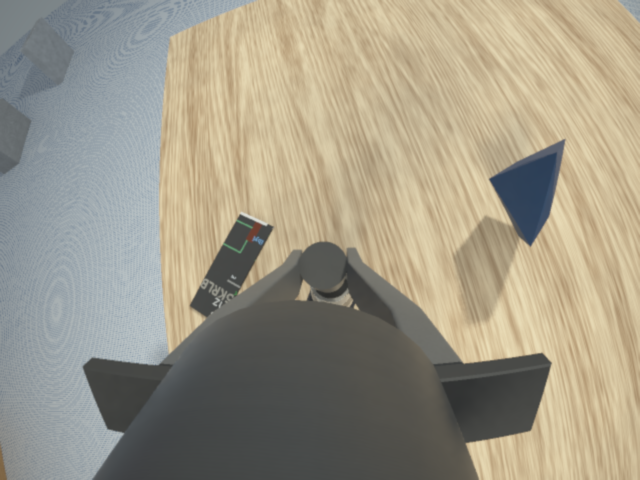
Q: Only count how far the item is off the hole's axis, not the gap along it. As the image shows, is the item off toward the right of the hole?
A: No
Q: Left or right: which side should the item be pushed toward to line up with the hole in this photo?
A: right
